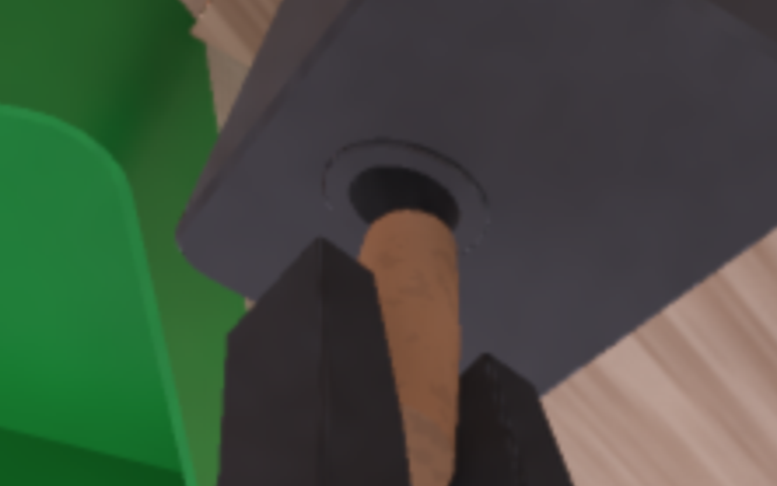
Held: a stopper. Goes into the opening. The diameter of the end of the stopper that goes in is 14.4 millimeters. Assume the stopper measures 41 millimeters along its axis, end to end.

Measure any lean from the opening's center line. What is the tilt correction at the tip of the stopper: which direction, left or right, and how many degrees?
Right, 6°

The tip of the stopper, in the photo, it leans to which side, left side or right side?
left

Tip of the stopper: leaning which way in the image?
Left

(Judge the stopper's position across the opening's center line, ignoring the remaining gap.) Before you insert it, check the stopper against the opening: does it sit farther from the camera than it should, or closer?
Closer

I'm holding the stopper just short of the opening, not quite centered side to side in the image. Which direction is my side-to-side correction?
Leftward.

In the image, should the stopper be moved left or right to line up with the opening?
Left

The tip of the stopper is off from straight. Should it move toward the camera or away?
toward

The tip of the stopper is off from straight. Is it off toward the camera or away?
away

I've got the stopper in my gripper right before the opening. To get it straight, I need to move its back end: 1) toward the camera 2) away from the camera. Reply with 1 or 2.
2
